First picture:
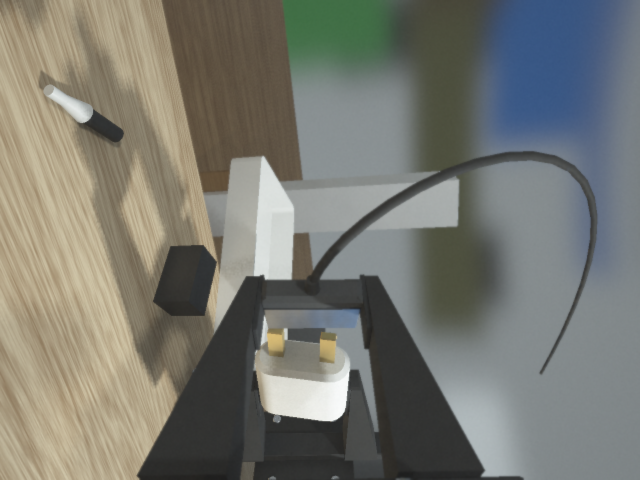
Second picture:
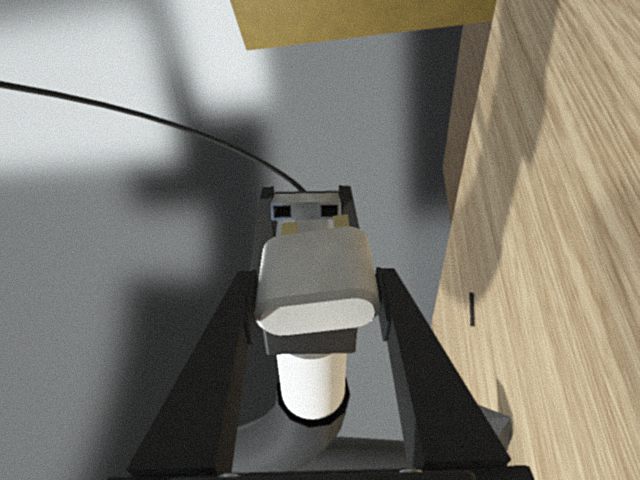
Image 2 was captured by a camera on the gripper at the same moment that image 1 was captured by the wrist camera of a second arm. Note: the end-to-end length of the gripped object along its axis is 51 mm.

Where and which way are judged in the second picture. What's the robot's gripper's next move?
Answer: Tilt the gripped object's rear end 20° towards the camera, pivoting on its leading end. Twist it 9° clockwise, as seen from its rear end. Move the gripped object 4.4 mm left. Then push it straight in.
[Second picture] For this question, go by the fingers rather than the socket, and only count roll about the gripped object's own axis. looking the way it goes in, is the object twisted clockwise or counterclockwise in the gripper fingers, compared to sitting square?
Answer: counterclockwise
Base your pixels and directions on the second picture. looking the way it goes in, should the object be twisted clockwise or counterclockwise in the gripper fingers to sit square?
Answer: clockwise
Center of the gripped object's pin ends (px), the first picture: [301, 332]
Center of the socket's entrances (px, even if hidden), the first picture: [312, 317]
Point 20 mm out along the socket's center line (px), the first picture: [312, 335]
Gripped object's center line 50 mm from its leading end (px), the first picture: [303, 399]
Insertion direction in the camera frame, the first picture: [0.02, -0.56, -0.83]
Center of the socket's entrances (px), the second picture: [305, 211]
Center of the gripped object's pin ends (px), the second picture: [315, 221]
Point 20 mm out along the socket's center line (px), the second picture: [305, 224]
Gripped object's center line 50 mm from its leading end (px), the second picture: [317, 314]
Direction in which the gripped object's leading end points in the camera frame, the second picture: [-0.02, -0.65, 0.76]
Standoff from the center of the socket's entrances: 15.2 mm
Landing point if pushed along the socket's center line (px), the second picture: [315, 211]
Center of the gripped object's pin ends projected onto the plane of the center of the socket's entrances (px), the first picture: [300, 318]
